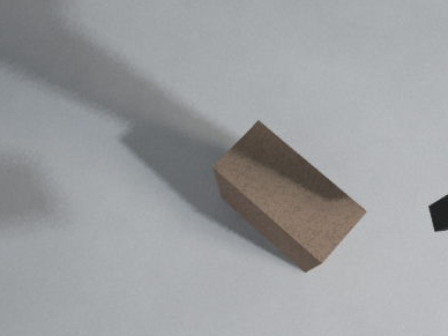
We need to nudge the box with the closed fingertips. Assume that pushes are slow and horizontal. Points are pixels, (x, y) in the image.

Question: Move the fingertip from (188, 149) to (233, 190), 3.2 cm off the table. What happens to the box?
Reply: It slides, and turns counterclockwise by about 5° (seen from above).
